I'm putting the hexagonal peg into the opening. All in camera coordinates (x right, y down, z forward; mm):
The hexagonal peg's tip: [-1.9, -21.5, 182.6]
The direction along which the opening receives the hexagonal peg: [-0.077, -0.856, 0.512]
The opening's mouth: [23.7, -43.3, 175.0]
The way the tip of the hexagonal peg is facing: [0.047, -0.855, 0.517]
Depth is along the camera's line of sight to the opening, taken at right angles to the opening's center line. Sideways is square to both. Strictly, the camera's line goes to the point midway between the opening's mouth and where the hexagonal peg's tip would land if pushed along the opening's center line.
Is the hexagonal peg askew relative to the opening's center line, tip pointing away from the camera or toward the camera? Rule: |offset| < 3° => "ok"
ok

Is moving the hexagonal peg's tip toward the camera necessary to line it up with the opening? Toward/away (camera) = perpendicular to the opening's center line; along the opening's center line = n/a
yes

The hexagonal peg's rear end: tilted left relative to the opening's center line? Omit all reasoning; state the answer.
yes

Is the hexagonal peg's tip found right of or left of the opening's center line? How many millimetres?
left, 28.9 mm
